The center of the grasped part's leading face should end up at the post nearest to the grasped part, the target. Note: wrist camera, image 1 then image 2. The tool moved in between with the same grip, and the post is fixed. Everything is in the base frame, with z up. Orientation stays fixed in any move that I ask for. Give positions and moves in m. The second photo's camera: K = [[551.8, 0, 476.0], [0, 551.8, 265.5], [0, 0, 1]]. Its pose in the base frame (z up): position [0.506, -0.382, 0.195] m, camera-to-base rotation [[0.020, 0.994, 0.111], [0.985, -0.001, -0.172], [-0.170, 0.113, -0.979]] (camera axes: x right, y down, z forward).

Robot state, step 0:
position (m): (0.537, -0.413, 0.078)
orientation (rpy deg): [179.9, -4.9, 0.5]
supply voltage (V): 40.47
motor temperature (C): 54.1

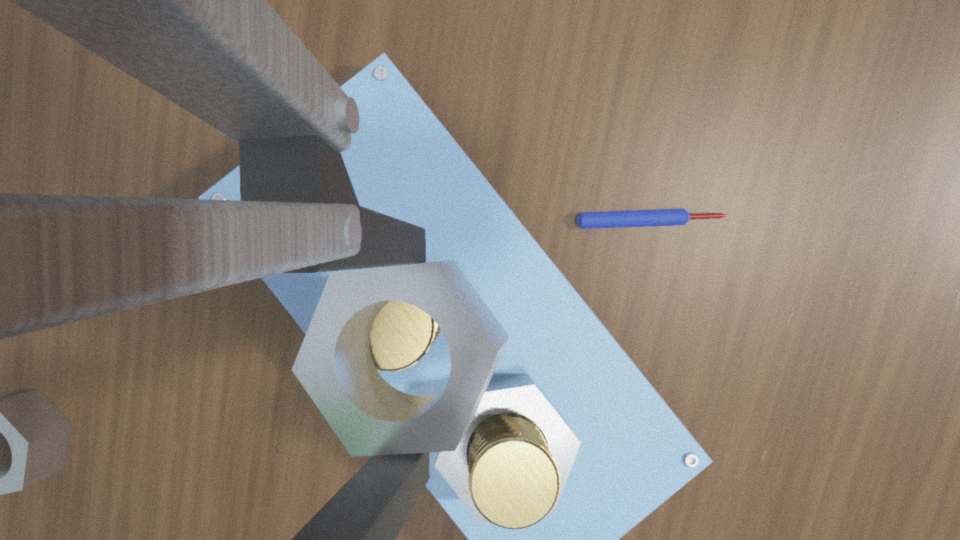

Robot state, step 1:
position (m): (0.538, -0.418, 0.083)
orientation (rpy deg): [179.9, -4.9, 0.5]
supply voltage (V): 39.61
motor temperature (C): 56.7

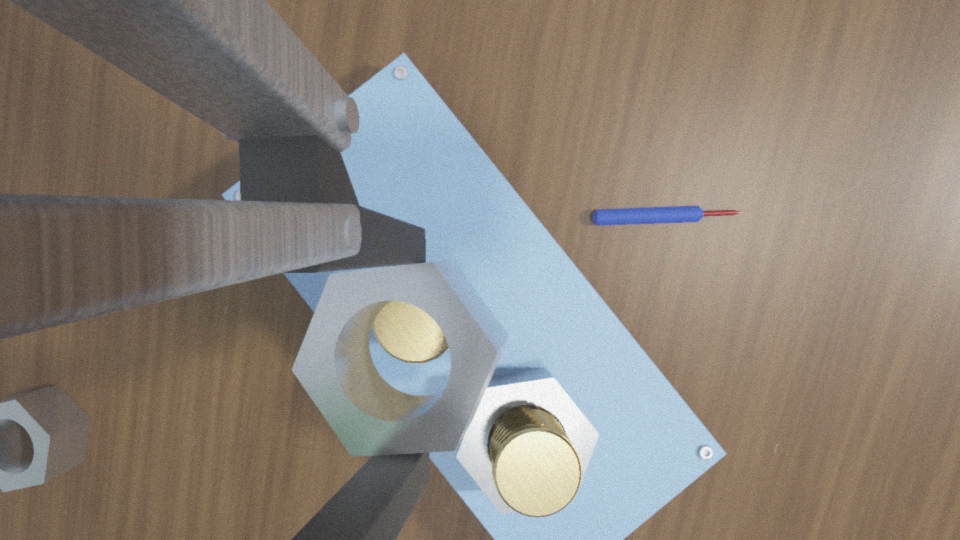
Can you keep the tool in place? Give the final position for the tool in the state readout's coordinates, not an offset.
(0.538, -0.418, 0.083)
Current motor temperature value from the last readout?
56.7 C
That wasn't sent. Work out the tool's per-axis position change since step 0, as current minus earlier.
(0.001, -0.005, 0.005)
